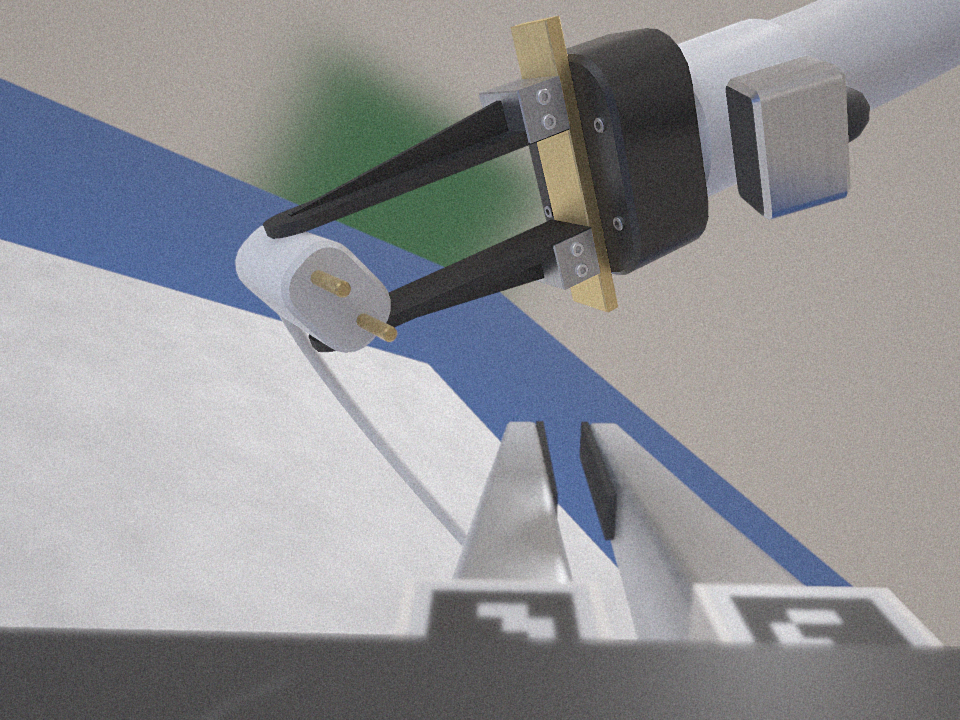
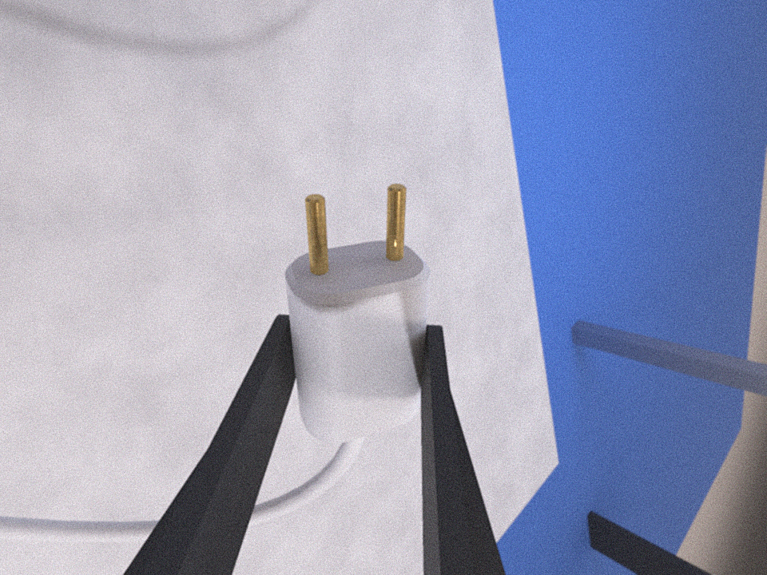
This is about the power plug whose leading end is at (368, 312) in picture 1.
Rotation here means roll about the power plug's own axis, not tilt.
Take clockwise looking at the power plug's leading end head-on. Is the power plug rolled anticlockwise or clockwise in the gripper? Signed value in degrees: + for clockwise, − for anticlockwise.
-26
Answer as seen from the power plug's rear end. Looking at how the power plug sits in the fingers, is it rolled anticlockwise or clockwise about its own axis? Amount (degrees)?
clockwise, 26°
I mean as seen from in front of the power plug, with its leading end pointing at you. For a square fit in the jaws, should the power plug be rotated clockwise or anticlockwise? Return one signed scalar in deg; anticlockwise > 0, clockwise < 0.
-26
